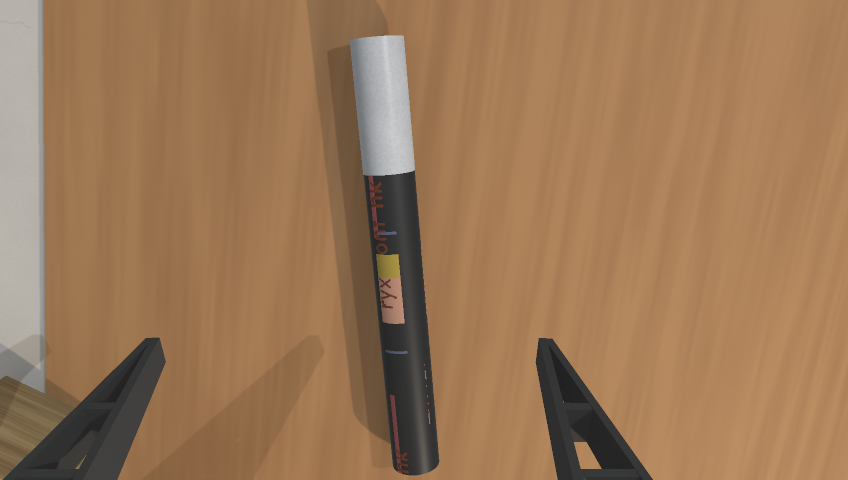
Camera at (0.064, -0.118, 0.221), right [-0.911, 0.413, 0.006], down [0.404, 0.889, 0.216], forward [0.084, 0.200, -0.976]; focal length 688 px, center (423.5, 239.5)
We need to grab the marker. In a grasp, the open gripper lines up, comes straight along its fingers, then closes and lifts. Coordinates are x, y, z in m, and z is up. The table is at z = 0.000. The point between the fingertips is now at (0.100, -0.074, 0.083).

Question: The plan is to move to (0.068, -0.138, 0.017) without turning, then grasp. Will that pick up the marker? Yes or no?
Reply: No

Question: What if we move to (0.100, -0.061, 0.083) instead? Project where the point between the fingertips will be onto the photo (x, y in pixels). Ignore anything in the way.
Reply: (377, 403)

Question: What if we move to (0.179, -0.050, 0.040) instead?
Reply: (155, 473)

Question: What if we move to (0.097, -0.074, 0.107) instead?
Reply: (356, 393)

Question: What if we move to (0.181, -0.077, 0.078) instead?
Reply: (32, 470)

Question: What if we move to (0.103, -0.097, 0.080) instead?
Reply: (295, 260)

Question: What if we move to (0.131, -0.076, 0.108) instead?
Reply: (182, 460)

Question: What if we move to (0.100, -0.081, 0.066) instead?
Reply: (345, 302)
